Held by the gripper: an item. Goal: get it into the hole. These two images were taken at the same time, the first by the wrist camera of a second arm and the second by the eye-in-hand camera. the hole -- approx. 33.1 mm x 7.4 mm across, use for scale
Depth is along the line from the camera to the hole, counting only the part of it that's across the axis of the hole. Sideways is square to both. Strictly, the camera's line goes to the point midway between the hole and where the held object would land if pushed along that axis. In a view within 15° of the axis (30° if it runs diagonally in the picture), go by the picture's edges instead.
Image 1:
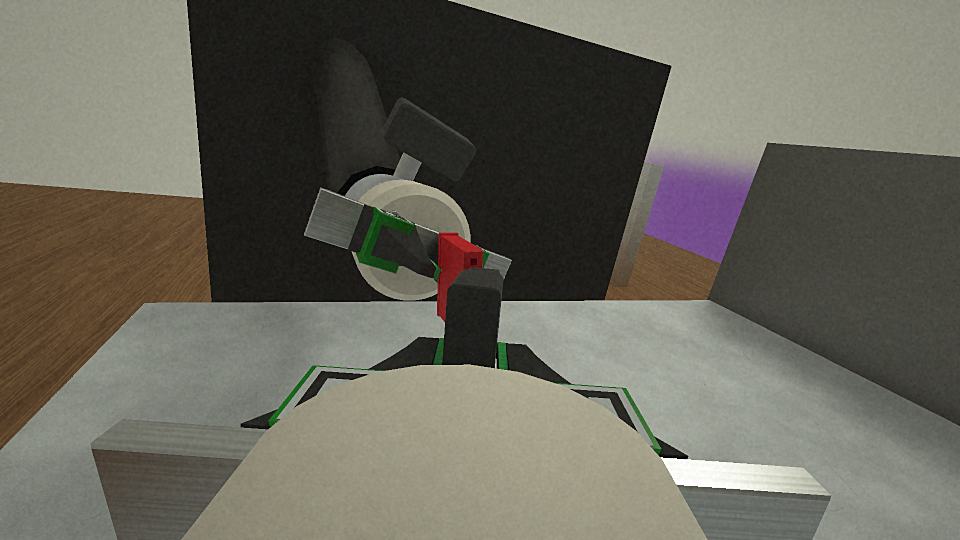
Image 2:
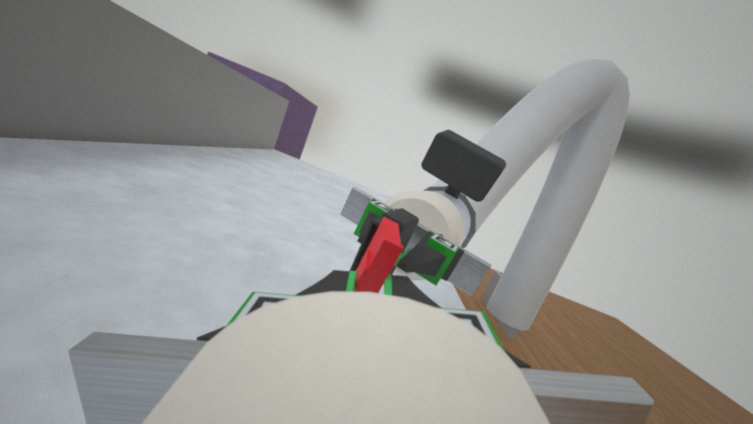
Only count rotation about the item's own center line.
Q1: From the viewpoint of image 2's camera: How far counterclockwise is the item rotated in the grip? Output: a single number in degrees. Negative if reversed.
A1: -21.2
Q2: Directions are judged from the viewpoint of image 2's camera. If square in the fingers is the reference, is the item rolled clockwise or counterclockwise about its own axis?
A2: clockwise
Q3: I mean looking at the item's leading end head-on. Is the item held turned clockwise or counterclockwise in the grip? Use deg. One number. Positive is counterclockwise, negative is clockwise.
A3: 21.2
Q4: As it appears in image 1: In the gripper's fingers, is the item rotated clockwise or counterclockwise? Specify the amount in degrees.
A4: 21.2° counterclockwise
